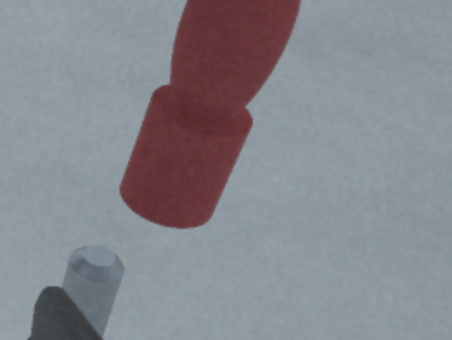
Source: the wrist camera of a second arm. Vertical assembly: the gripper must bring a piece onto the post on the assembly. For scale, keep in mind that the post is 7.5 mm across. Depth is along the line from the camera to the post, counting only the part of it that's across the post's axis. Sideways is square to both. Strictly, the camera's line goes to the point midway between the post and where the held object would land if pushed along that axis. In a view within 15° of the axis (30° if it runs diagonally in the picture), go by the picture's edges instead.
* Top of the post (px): (99, 255)
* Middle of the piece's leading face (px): (165, 201)
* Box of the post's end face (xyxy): [82, 245, 115, 266]
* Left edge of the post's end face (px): (83, 251)
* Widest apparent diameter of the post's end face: 34 px
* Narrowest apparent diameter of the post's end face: 20 px
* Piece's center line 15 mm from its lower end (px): (207, 94)
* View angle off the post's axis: 52°
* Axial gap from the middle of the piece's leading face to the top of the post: 11 mm
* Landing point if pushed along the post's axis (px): (142, 269)
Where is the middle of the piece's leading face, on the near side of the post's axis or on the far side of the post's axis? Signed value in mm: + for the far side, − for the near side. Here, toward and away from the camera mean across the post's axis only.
0
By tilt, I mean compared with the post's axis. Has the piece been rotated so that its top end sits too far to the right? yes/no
yes
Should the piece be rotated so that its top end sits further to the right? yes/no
no
